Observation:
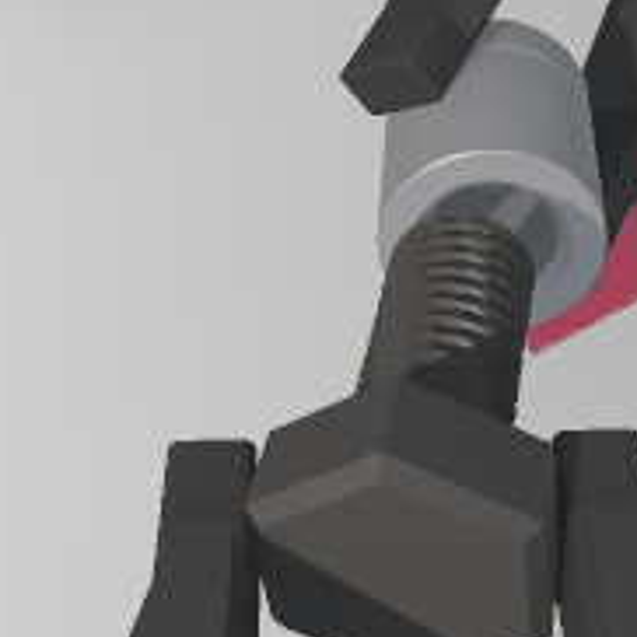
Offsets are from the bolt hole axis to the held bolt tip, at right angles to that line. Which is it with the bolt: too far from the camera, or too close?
Too close to the camera, 11.3 mm.

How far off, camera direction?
11.3 mm too close to the camera.

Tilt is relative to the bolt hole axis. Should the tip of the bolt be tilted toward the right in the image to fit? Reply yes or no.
no

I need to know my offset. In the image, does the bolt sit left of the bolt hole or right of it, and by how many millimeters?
Left of it, 4.1 mm

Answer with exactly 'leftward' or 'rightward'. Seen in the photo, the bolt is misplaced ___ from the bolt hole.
leftward

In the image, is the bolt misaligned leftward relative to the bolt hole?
Yes
